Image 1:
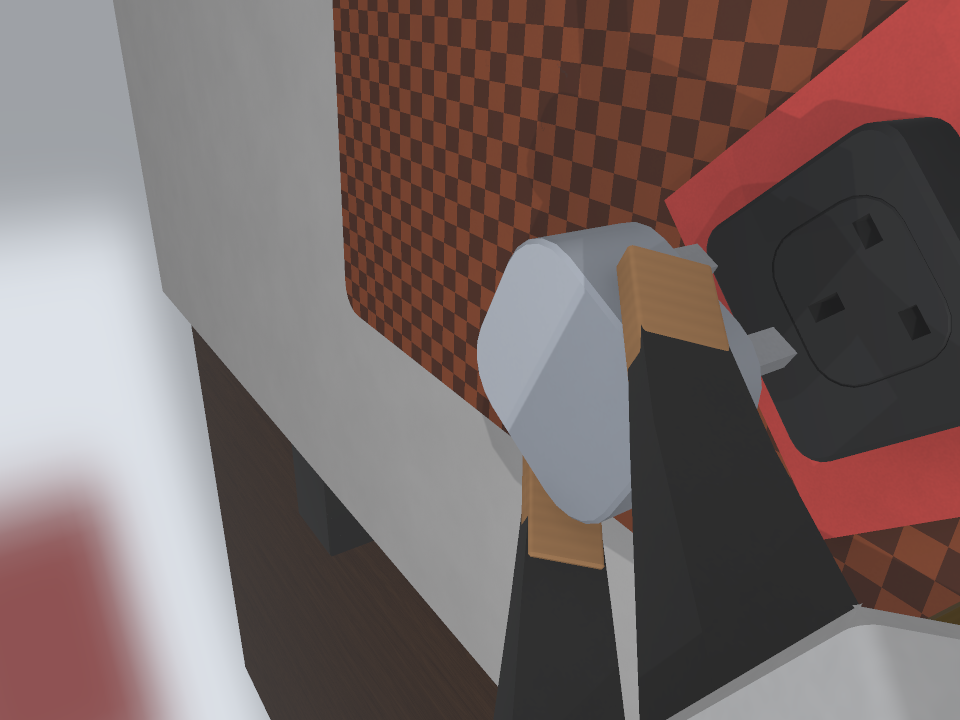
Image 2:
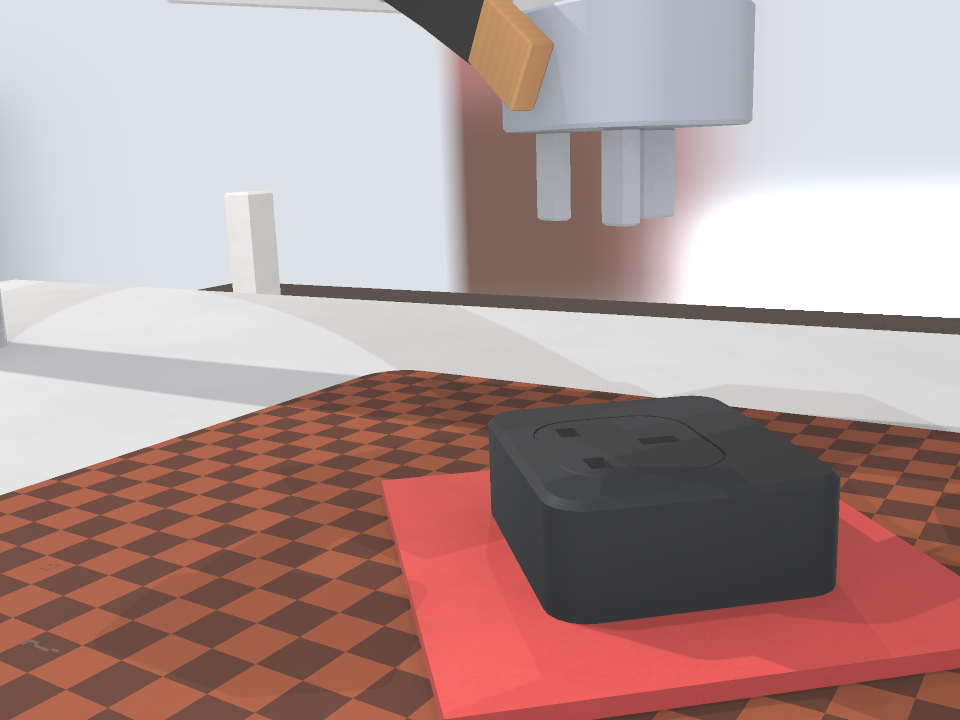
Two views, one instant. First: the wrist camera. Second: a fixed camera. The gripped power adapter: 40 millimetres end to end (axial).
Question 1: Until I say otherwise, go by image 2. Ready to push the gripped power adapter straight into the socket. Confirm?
Not yet. Twist the gripped power adapter 20° clockwise, as seen from its tail end. Then guide it straight in.
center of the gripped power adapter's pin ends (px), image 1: x=715, y=335
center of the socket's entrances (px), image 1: x=853, y=294
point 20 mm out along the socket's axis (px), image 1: x=799, y=310
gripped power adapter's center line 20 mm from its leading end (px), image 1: x=640, y=358
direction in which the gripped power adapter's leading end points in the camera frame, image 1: [0.83, -0.22, 0.51]
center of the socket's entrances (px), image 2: x=625, y=443
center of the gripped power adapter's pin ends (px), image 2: x=624, y=219
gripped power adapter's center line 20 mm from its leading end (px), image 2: x=624, y=117
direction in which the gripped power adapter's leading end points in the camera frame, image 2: [0.03, 0.98, 0.21]
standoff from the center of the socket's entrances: 46.9 mm
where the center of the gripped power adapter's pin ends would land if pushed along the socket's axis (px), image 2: x=625, y=443
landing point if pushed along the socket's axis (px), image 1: x=853, y=294
